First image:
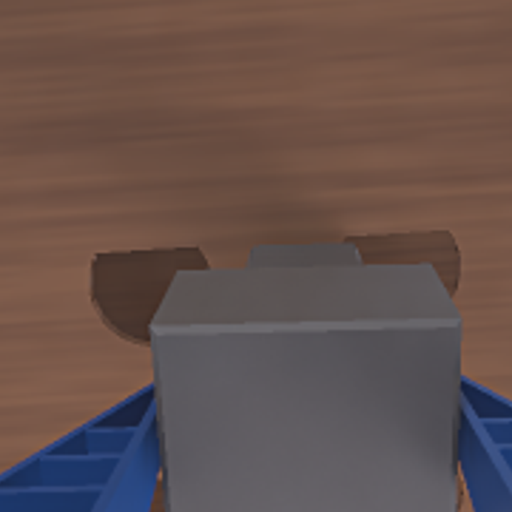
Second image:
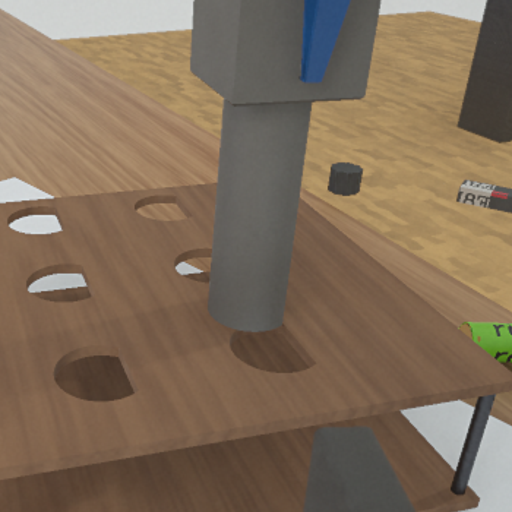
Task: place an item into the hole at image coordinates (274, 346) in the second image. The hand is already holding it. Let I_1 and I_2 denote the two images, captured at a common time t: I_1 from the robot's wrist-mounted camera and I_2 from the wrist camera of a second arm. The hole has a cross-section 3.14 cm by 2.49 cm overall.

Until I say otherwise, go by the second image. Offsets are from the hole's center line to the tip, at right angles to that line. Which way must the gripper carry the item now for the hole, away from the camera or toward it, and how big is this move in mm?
Toward the camera, 20.7 mm.
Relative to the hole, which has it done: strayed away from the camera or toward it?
away
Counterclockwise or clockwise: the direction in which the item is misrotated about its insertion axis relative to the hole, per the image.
clockwise
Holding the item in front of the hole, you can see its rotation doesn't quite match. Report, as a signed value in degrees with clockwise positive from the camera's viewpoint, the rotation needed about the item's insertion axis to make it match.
-2 degrees
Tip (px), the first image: (304, 278)
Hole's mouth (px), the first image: (398, 270)
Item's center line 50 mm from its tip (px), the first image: (305, 332)
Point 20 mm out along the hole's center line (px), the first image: (405, 289)
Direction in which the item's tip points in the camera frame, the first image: [0.00, -0.36, 0.93]
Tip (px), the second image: (247, 309)
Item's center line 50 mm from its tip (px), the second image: (261, 184)
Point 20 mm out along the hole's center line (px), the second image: (281, 296)
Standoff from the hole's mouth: 0.9 mm
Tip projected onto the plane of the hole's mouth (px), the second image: (247, 312)
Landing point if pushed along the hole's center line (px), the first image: (304, 277)
